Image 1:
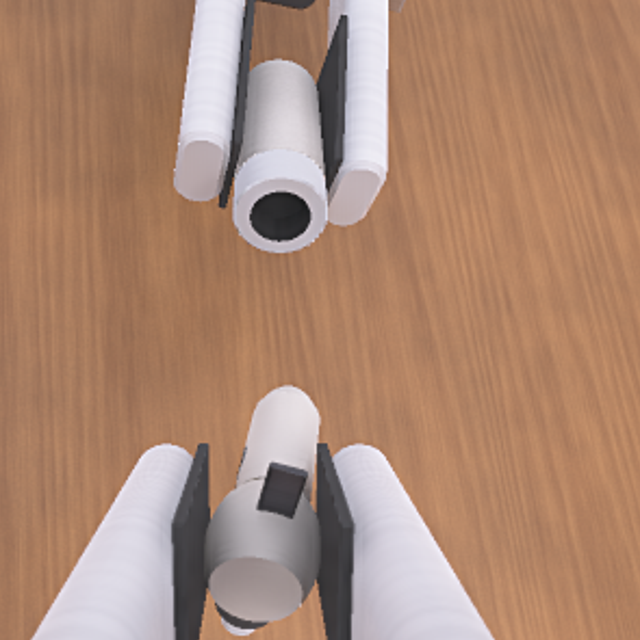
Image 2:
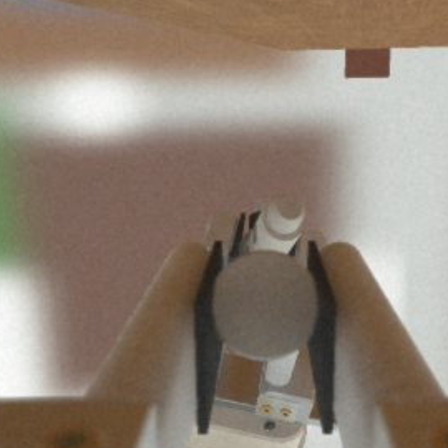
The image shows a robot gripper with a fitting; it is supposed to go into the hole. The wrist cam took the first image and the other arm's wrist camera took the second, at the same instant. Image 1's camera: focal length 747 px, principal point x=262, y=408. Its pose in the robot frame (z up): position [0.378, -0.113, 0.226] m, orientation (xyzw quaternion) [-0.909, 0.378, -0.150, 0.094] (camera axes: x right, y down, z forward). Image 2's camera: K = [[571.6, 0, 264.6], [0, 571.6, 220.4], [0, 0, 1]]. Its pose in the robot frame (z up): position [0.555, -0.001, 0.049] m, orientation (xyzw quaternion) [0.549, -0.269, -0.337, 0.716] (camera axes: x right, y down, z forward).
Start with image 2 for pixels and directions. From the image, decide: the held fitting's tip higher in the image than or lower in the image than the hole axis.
higher
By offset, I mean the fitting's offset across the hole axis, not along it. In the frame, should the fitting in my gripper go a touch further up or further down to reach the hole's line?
down
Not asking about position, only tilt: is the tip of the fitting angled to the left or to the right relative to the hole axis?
right
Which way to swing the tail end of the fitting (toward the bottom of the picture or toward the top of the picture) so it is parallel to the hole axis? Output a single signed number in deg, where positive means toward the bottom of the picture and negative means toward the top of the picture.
-15
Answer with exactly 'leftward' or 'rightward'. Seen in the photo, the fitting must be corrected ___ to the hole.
leftward
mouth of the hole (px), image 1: x=280, y=217
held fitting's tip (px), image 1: x=289, y=401
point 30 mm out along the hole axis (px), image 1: x=283, y=329
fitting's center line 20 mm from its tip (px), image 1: x=277, y=463
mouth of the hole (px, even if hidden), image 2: x=265, y=298
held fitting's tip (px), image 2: x=289, y=207
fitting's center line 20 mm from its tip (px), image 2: x=275, y=231
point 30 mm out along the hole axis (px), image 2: x=265, y=295
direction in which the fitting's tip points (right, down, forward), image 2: [0.18, -0.37, -0.91]
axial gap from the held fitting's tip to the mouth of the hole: 25 mm
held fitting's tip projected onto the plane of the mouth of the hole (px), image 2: x=293, y=194
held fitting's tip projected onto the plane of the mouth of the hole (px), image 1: x=286, y=314
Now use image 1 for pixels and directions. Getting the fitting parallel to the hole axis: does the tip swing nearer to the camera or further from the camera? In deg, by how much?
18° nearer
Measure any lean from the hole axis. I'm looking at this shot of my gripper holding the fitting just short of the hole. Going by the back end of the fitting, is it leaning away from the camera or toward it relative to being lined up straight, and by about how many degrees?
Toward the camera, 18°
